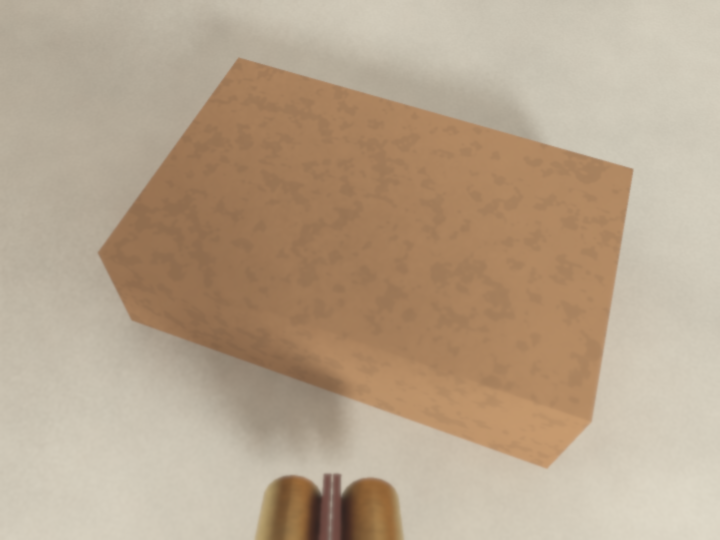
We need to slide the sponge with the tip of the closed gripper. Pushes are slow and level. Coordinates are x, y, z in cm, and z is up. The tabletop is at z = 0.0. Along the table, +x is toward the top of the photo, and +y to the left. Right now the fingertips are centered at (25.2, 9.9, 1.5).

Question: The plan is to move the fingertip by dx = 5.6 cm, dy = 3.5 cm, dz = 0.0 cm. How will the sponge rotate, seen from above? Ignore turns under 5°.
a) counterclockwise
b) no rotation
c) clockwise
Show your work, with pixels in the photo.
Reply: The push goes from (331, 509) to (171, 231).
In the photo, it goes mostly up.
The center of mass is at (379, 245). Projected to the push's height, it's at (380, 239).
The push's line passes left of the center of mass.
Pushing up, left of the center of mass, turns it clockwise.
Answer: c
